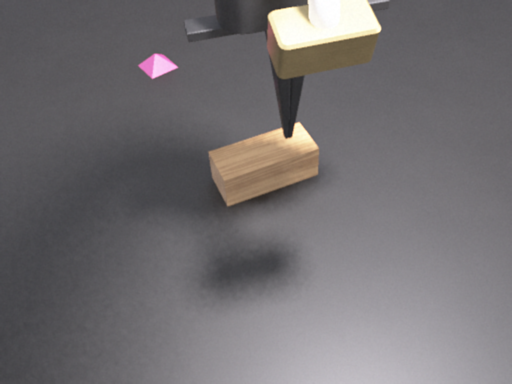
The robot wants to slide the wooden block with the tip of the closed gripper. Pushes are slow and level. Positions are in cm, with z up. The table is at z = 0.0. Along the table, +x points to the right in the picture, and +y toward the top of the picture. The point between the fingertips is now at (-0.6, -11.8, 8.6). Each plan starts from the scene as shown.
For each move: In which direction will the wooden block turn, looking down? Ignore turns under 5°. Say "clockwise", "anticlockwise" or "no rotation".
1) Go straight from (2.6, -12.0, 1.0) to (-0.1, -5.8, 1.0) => anticlockwise
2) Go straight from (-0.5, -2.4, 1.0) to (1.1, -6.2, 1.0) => clockwise
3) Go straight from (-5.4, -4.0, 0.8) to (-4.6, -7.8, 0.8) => anticlockwise
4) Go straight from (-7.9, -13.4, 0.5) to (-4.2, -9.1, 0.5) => no rotation
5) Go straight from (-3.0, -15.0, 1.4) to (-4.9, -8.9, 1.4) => clockwise
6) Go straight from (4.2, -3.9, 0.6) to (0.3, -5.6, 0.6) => no rotation
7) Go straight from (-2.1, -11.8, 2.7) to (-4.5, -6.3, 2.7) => clockwise
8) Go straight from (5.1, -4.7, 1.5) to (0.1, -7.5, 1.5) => clockwise
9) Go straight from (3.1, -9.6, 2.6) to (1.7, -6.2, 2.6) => anticlockwise
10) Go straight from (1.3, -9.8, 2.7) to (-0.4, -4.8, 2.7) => anticlockwise
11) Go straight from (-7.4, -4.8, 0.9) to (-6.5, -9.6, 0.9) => anticlockwise
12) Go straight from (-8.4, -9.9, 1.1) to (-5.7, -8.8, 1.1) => no rotation
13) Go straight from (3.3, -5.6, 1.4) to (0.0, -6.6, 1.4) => no rotation
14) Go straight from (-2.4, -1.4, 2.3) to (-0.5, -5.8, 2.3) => clockwise
